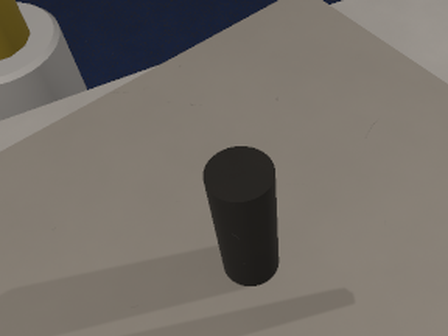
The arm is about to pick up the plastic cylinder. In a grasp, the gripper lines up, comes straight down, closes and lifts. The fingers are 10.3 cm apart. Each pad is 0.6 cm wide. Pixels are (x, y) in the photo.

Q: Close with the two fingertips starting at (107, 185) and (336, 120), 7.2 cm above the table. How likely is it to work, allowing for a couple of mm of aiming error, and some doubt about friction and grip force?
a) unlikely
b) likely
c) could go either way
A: c
